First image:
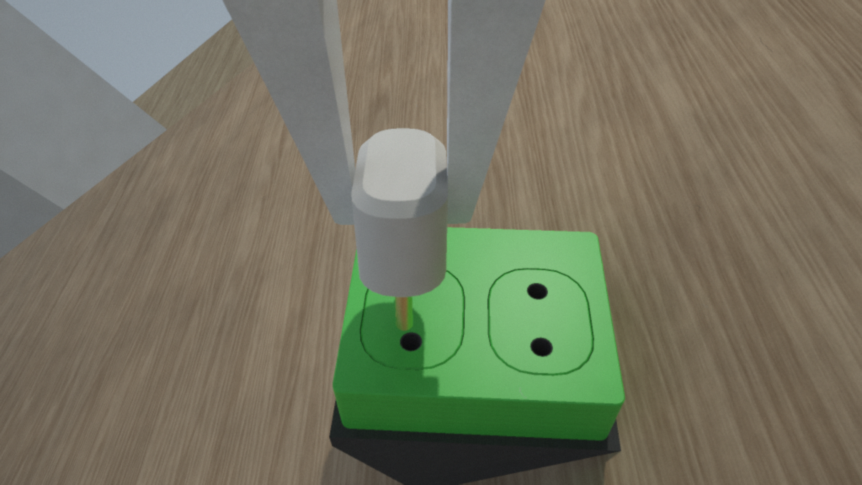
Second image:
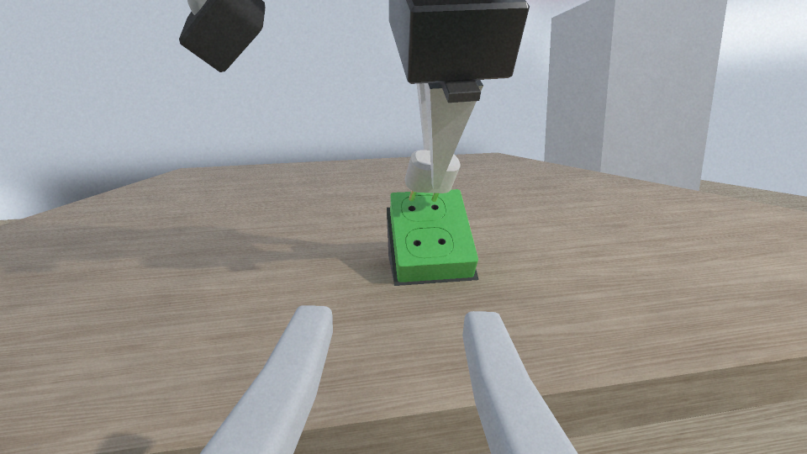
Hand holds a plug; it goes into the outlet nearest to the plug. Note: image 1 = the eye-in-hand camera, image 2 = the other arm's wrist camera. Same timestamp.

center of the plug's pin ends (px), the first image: (405,300)
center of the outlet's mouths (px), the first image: (413,313)
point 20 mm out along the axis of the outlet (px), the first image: (411,268)
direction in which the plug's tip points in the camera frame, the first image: [0.00, 0.78, 0.62]
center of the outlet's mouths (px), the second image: (423,207)
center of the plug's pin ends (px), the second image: (422,200)
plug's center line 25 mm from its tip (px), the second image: (430,177)
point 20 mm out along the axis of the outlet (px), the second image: (425,190)
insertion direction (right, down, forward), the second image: [-0.03, 0.64, 0.77]
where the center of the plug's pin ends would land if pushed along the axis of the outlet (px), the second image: (422,206)
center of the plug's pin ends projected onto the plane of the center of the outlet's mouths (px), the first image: (406,315)
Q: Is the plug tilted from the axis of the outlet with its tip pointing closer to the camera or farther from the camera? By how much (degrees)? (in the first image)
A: closer, 9.8°
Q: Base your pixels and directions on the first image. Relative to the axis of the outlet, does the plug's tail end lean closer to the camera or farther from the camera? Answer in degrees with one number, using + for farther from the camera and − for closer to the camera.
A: 9.8
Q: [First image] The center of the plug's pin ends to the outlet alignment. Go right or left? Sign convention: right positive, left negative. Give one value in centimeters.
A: 0.20
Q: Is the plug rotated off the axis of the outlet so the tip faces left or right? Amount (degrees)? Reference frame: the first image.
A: left, 1.3°
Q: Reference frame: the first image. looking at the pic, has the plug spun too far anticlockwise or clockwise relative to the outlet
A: anticlockwise
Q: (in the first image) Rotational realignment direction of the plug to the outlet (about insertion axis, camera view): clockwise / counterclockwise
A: clockwise
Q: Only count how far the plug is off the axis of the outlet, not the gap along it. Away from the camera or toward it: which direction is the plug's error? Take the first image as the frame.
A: Toward the camera.
